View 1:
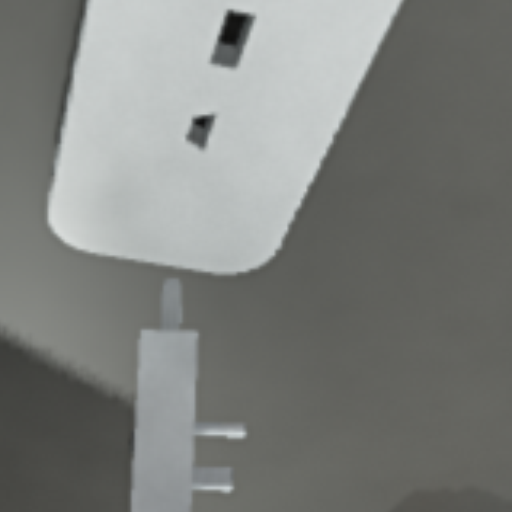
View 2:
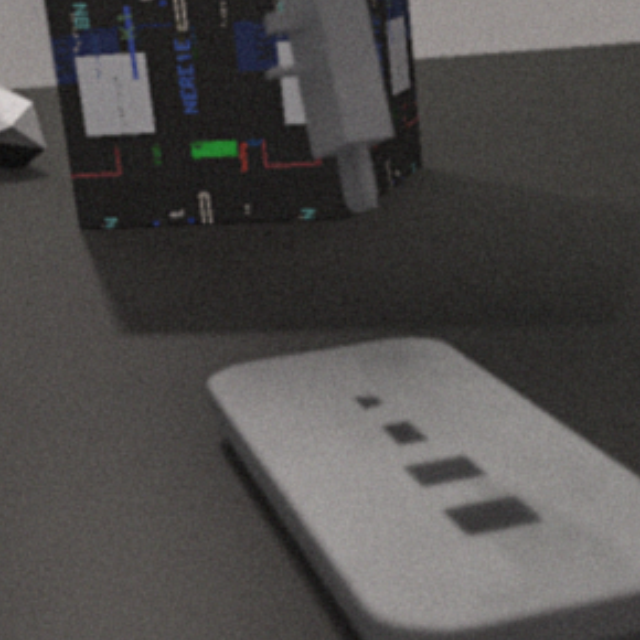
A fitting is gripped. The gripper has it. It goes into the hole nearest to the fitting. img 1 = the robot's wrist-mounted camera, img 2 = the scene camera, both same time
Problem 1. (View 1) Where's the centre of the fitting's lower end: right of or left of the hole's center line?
left
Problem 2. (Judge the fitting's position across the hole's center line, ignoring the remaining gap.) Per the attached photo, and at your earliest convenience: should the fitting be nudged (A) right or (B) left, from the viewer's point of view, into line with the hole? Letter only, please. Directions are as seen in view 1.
A
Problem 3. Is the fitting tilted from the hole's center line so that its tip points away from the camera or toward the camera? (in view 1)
toward
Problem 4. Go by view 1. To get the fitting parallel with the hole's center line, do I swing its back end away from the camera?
no
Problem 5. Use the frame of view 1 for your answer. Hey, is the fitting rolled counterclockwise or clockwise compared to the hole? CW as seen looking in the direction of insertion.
counterclockwise
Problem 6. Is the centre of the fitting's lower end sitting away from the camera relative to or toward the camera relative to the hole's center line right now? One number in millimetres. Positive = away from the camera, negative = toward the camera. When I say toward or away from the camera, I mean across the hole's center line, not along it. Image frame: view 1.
2.4
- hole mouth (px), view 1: [200, 131]
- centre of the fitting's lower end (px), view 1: [172, 283]
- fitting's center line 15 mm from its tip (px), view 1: [167, 393]
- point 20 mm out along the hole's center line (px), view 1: [200, 238]
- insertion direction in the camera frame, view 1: [0.01, -0.85, 0.52]
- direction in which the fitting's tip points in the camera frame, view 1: [0.04, -0.97, 0.26]
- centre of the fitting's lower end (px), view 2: [365, 209]
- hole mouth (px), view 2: [369, 400]
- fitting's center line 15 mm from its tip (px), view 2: [343, 99]
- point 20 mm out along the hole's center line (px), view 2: [355, 258]
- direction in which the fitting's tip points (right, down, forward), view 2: [0.20, 0.98, 0.05]
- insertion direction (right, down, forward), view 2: [0.09, 0.95, 0.31]
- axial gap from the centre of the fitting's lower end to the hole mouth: 25.7 mm
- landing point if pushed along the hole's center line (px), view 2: [383, 390]
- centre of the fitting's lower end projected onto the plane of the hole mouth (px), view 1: [174, 144]
